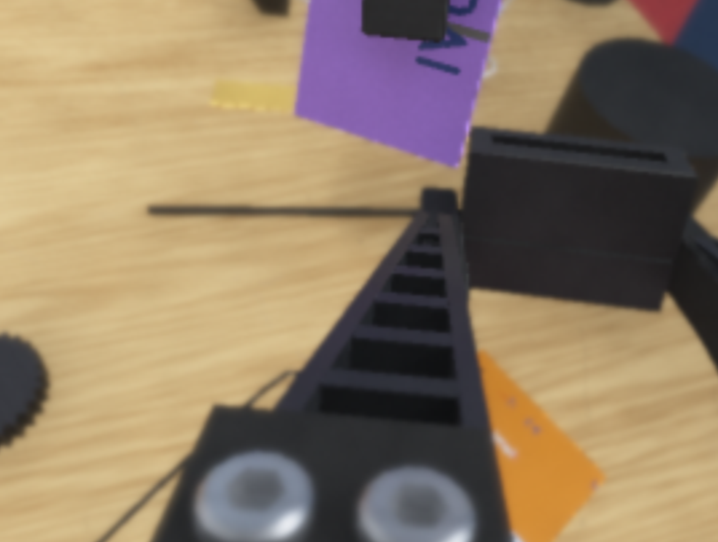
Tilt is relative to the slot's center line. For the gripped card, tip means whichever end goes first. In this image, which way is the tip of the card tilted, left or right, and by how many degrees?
Left, 7 degrees
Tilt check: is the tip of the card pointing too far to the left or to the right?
left
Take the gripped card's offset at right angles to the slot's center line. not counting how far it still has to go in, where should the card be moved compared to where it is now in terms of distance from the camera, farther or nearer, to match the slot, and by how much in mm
farther, 10 mm
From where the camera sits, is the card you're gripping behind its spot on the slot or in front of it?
In front
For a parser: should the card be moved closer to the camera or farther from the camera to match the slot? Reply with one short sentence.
It should be moved farther from the camera.
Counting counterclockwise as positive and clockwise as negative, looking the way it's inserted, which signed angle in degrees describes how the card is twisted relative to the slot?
-12°
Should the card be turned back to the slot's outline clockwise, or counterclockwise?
counterclockwise
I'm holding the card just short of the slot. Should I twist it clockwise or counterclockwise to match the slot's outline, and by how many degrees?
Counterclockwise, 12 degrees.
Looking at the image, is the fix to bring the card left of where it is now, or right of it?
The fix is to bring it right.
